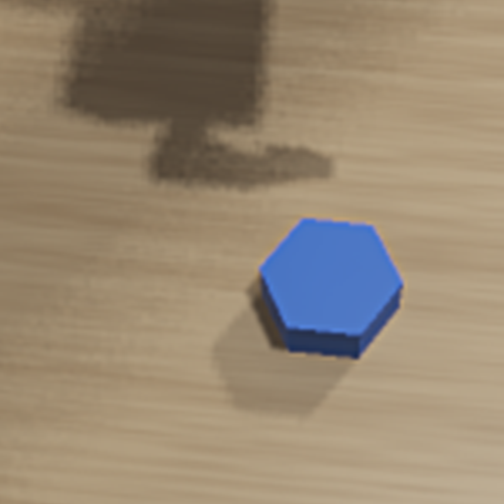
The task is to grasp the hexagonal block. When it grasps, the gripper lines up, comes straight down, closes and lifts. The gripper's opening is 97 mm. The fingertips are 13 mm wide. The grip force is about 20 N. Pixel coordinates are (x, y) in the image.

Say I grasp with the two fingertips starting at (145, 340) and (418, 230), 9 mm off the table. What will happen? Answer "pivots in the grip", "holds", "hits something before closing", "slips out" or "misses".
holds
